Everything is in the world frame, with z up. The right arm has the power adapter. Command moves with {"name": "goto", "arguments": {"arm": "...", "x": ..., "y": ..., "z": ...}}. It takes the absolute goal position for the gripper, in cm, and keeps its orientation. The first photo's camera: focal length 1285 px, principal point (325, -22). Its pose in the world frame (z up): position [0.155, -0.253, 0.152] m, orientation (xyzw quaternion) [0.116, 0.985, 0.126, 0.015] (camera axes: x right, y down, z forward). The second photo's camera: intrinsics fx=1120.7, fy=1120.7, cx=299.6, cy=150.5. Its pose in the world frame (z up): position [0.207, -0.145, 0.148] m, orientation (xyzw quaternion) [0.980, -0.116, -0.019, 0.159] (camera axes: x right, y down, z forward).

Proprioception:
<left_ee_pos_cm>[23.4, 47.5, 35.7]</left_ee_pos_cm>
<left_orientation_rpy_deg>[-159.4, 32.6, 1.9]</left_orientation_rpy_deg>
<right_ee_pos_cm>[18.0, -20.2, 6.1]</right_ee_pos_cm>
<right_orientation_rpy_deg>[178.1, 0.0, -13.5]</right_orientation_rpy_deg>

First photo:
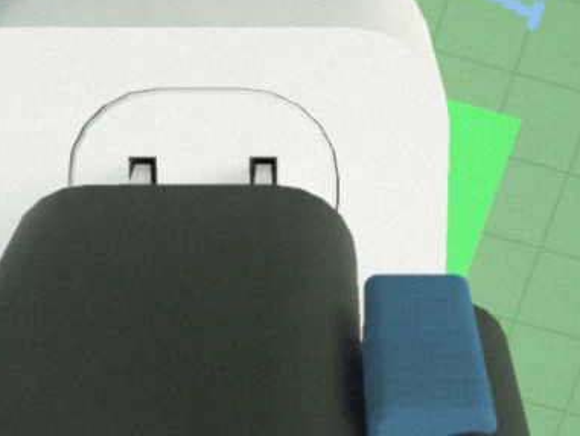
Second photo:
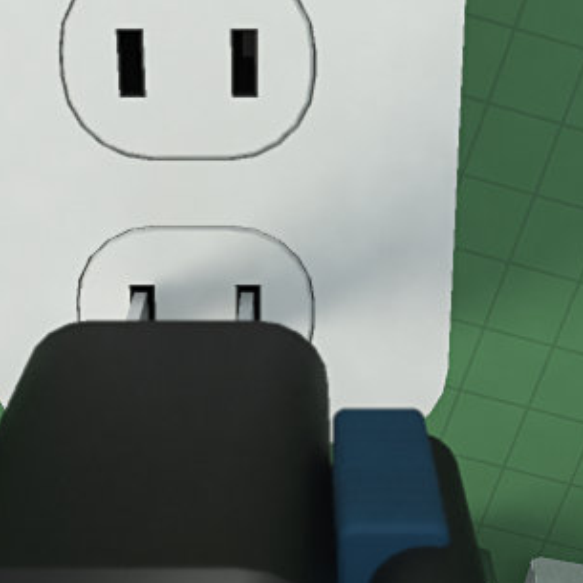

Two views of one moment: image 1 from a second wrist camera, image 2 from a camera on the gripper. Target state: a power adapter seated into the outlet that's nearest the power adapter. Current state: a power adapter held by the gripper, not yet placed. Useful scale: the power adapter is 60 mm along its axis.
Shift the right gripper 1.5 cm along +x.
{"name": "goto", "arguments": {"arm": "right", "x": 19.5, "y": -20.2, "z": 6.1}}
